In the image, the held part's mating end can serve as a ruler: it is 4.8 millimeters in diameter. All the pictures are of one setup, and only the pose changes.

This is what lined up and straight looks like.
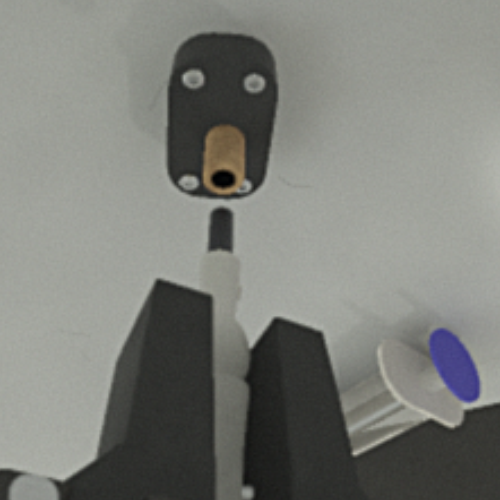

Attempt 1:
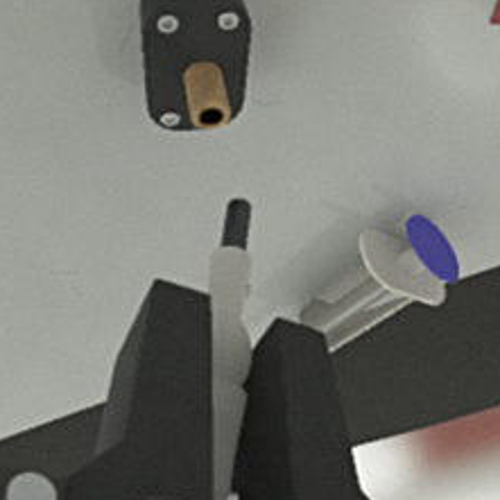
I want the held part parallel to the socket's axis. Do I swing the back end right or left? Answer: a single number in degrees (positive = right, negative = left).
+14

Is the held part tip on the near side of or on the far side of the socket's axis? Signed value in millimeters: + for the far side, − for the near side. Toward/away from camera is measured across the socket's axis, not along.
+1.1
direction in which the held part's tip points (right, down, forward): [0.12, -0.89, 0.44]

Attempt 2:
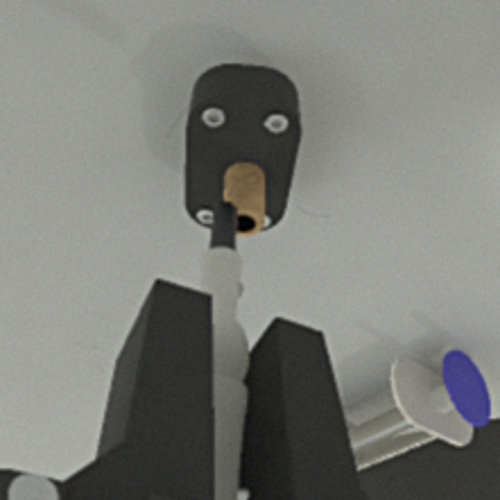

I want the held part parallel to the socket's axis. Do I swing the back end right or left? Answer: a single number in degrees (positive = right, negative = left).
0

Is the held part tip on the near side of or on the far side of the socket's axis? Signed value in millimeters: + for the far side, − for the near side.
-6.1
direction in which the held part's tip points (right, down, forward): [0.05, -0.88, 0.48]

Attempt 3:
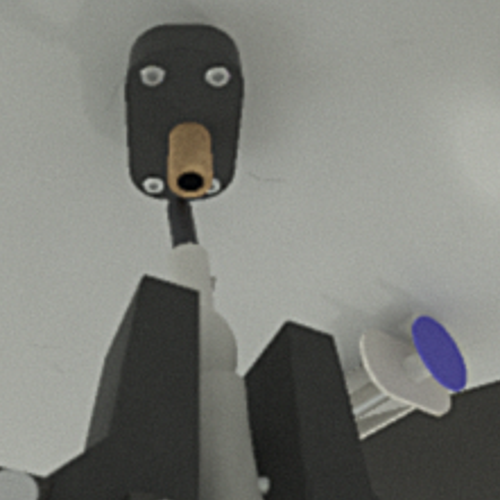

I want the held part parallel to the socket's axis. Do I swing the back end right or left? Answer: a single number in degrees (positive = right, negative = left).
-6

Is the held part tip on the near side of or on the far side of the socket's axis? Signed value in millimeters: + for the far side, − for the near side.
+2.2
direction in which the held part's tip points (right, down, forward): [-0.16, -0.87, 0.46]

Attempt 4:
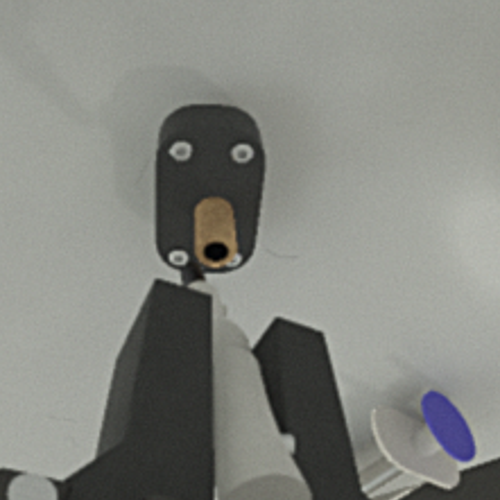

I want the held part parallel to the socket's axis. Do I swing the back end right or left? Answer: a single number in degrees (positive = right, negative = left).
-7

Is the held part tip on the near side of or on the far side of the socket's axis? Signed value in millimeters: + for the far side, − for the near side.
+3.1
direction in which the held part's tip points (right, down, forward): [-0.16, -0.57, 0.81]

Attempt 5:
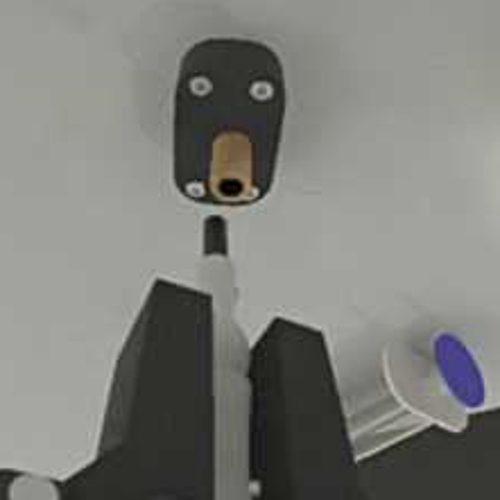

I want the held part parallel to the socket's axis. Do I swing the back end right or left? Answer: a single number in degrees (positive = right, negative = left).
-2

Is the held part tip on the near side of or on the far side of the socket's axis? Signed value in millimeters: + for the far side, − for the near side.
+1.5
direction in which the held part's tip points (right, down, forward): [-0.01, -0.82, 0.58]

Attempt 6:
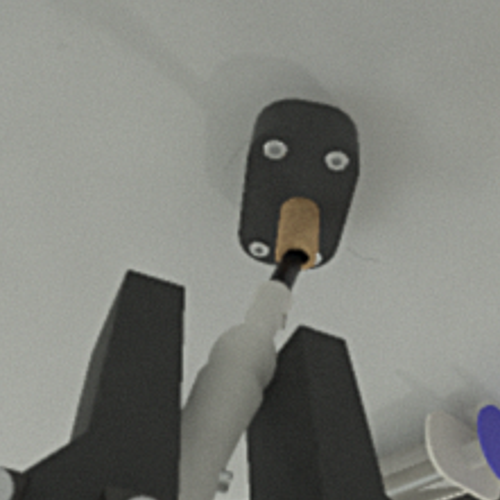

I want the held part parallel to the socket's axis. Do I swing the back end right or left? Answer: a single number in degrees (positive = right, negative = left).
+10

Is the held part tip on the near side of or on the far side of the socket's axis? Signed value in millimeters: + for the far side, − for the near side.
+1.1
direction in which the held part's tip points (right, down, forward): [0.33, -0.65, 0.69]

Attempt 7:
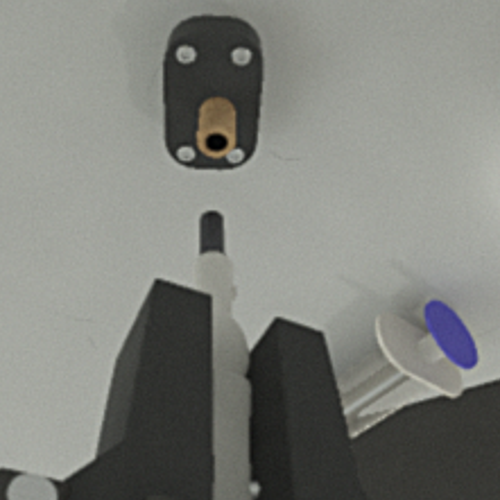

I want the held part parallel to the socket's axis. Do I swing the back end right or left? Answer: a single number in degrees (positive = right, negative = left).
-2

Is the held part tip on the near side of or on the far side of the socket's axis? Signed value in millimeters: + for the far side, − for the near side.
+1.9
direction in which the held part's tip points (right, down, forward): [-0.02, -0.84, 0.55]
